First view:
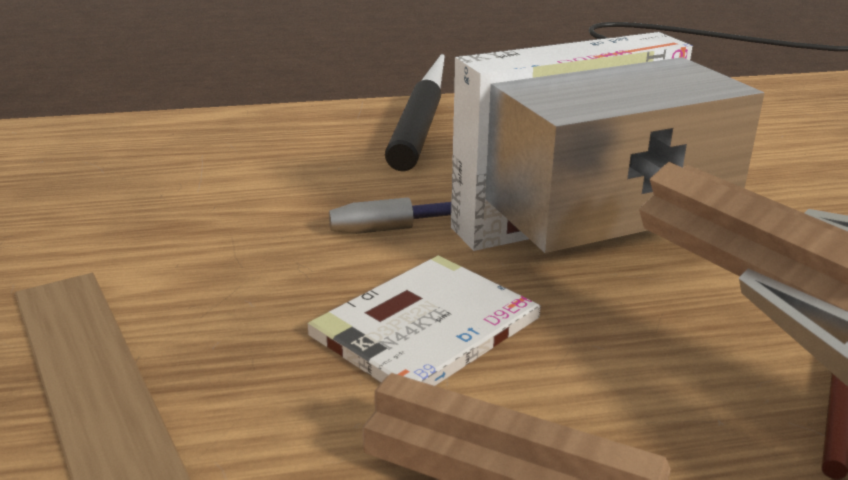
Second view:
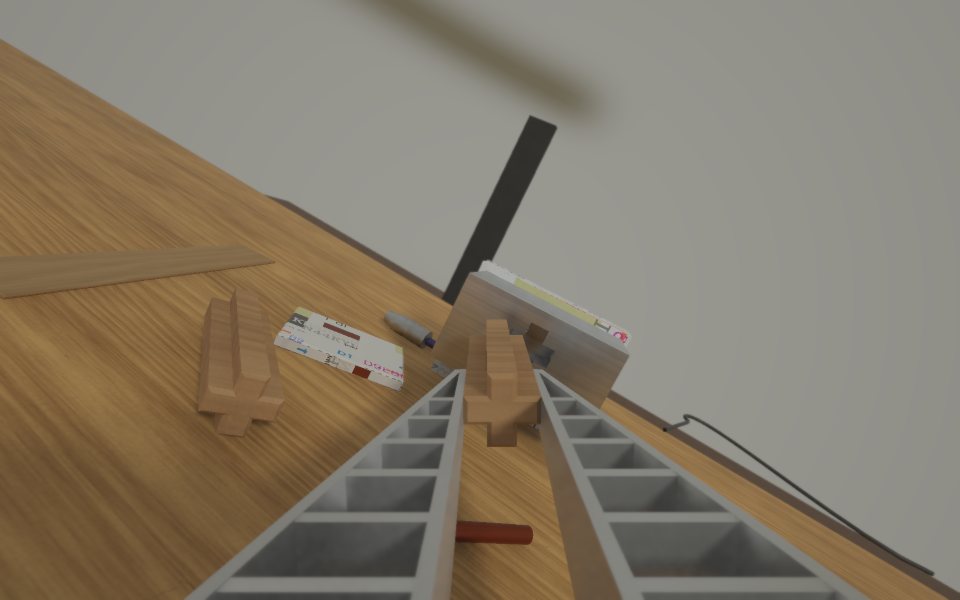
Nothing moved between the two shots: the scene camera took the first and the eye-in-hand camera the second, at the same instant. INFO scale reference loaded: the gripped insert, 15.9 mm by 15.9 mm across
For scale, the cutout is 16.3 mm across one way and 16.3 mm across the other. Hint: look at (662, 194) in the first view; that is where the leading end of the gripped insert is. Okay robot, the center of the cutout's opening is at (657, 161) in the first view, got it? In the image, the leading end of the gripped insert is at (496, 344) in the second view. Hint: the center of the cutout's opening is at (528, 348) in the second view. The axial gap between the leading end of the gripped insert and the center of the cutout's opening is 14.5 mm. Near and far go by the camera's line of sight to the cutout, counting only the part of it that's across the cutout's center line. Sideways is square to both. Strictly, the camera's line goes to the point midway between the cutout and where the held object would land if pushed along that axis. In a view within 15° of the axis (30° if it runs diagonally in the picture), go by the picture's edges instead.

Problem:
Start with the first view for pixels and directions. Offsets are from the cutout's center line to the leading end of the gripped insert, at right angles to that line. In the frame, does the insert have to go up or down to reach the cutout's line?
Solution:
It has to go up in the frame.
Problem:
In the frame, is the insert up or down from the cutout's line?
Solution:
It's down from the line in the frame.
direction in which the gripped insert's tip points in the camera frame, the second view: [0.00, -0.17, 0.99]
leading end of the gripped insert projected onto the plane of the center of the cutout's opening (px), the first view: (624, 170)
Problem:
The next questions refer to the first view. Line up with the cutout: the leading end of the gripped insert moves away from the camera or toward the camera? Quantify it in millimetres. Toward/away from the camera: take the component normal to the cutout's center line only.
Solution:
away, 7.4 mm
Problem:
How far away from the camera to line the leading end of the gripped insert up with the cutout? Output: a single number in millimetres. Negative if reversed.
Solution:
+7.4
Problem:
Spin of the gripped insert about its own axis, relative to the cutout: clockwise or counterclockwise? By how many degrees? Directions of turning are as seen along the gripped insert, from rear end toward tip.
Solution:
counterclockwise, 26°
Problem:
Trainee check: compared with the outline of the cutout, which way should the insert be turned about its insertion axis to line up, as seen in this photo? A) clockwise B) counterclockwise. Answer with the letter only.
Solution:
A
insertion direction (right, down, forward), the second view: [0.19, -0.08, 0.98]
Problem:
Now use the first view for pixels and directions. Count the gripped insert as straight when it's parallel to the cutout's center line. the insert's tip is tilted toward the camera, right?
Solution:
yes
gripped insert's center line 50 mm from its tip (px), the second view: (501, 405)
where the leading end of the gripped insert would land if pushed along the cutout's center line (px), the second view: (503, 336)
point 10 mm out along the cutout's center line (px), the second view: (525, 353)
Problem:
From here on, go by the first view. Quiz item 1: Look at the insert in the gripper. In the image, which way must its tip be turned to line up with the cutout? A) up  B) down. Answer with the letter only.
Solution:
A
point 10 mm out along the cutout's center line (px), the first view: (684, 177)
